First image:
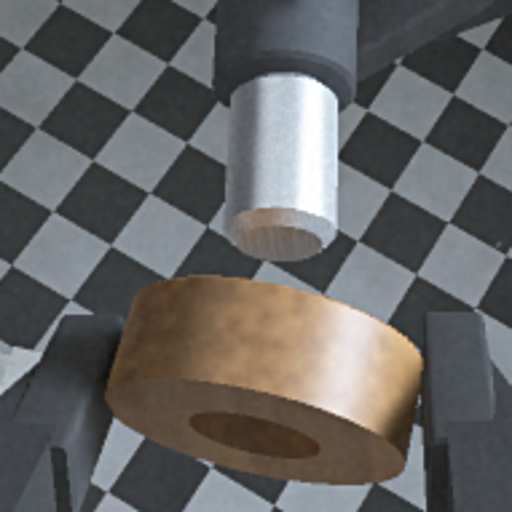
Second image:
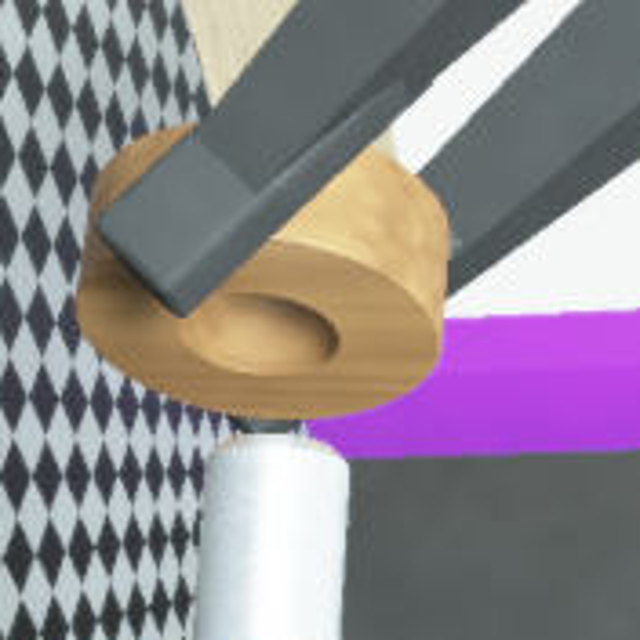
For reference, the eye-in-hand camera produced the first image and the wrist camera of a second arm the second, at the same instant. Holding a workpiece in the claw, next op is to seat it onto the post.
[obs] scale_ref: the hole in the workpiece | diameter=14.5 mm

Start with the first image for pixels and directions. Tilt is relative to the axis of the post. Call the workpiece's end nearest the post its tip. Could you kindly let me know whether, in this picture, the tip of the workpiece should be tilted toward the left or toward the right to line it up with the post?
The tip should be tilted toward the left.
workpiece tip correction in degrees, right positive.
-11
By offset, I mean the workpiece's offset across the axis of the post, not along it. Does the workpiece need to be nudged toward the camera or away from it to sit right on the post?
Toward it
